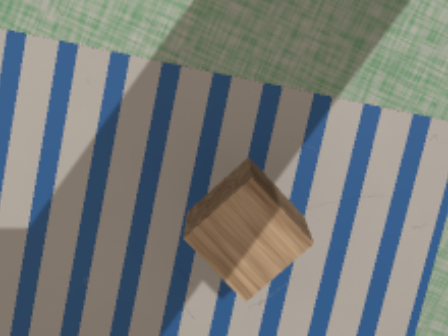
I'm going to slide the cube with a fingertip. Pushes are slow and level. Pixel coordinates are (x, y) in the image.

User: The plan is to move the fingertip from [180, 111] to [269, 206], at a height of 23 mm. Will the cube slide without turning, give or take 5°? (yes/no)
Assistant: no
